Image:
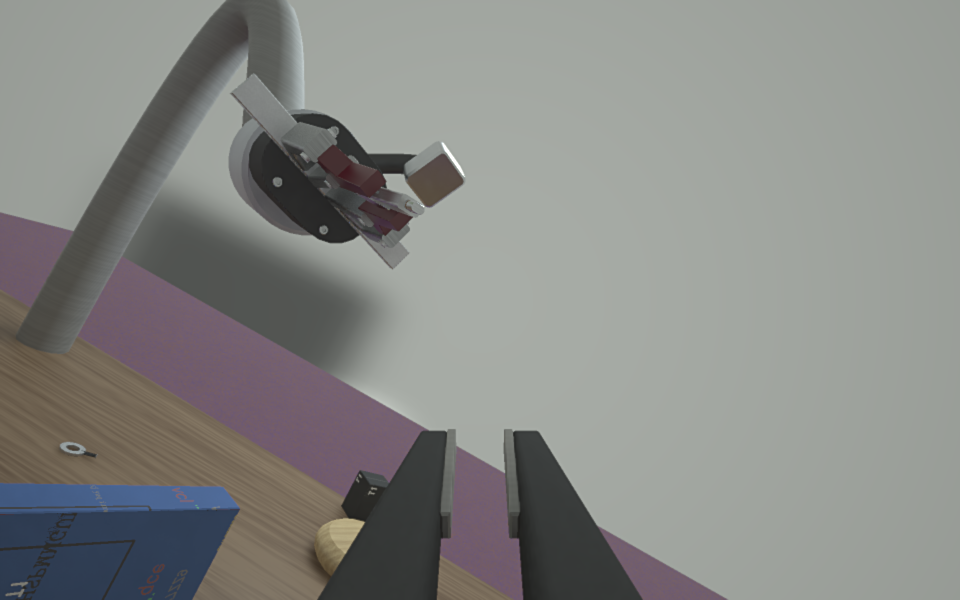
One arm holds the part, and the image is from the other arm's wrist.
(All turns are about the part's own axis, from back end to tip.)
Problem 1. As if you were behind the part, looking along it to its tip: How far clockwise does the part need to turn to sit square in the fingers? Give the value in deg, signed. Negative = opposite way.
-18

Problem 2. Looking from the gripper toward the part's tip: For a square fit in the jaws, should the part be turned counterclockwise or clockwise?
counterclockwise
